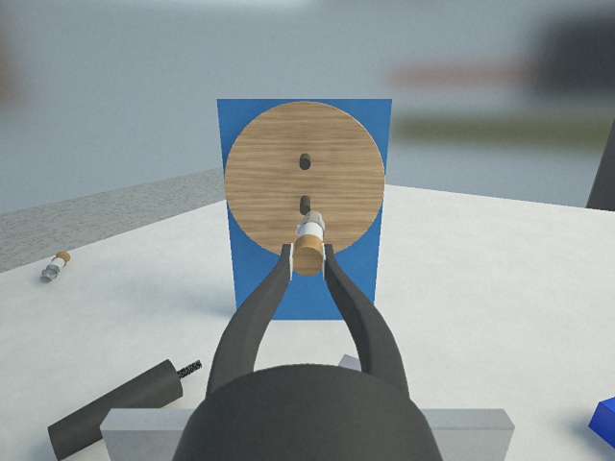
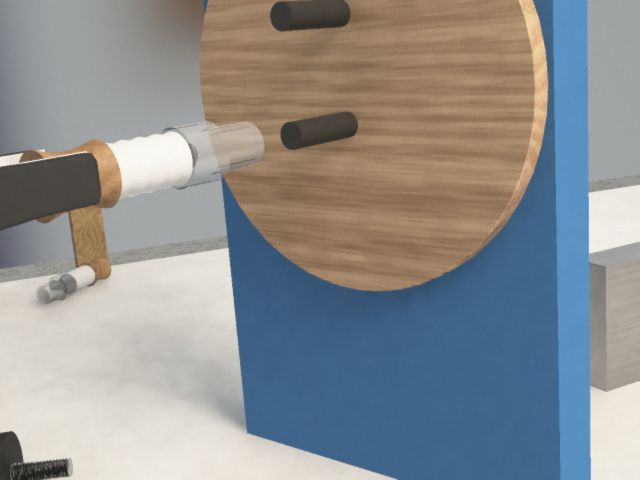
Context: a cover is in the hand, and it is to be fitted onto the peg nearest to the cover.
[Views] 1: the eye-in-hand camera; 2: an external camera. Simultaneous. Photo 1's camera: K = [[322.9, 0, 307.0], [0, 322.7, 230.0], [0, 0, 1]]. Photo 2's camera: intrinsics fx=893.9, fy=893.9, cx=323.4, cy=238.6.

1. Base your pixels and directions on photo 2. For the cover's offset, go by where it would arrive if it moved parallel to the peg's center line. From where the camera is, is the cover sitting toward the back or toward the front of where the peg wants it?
front

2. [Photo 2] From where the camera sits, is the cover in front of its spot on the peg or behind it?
in front

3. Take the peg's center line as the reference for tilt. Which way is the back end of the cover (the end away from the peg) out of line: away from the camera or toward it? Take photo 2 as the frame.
Away from the camera

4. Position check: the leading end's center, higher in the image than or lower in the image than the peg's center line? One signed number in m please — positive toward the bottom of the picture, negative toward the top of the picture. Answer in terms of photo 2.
0.000
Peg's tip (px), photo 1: x=305, y=210
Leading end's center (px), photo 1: x=313, y=218
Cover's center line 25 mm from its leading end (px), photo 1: x=311, y=230
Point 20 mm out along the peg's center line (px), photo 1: x=304, y=217
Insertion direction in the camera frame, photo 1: [0.00, -0.36, 0.93]
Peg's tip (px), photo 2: x=290, y=136
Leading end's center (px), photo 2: x=249, y=143
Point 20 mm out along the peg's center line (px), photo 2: x=250, y=144
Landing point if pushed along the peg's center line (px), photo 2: x=305, y=132
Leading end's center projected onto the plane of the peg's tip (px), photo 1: x=312, y=208

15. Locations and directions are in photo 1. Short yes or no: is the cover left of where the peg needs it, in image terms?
No
